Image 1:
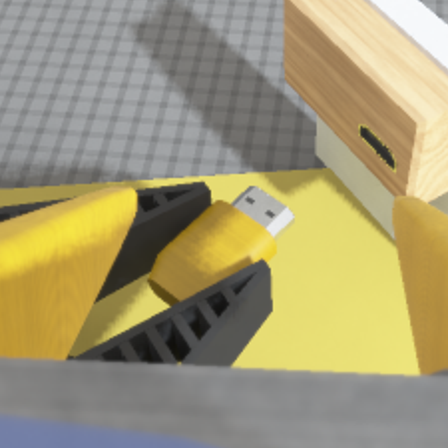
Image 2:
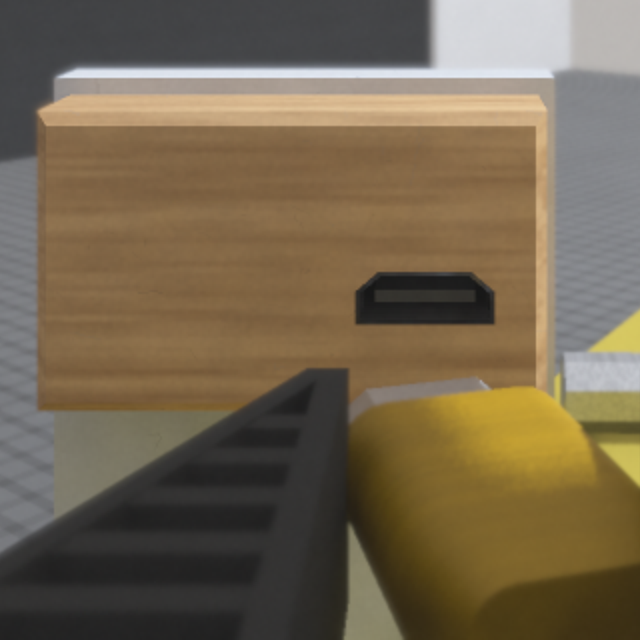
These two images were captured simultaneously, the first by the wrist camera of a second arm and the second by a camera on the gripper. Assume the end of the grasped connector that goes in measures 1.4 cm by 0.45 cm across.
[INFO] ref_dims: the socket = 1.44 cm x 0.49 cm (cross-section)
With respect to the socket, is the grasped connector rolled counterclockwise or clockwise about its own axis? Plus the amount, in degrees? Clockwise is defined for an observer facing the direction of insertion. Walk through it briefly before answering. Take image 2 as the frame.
Across its tip, its midline runs from (340, 417) to (497, 398)
Matched to the socket, that would run from (340, 417) to (497, 398)
So it's rolled about 0°
Final answer: 0°
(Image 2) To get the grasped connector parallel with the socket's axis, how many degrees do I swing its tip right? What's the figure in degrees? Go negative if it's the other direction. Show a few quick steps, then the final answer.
Tip at (420, 408)
30 mm back along its center line: (551, 593)
If it were straight, that would be at (413, 598)
The difference has a component of 139.0 px right
At about 16.05 px/mm, that's 139.0 / 16.05 = 8.7 mm
Its rear end leans asin(8.7 / 30) = 17° that way, so its tip points left
Final answer: +17
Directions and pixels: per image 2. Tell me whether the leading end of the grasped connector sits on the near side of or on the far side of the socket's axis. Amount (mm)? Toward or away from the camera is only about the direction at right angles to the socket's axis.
0.0 mm
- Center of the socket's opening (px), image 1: (377, 145)
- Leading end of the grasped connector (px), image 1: (272, 201)
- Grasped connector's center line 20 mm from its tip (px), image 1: (214, 257)
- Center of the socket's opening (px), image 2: (424, 298)
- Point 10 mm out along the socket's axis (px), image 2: (423, 327)
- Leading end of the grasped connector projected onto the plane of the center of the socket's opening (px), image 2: (424, 298)
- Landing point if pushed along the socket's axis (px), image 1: (377, 145)
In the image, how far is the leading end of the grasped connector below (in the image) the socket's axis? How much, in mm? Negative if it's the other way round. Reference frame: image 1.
0.0
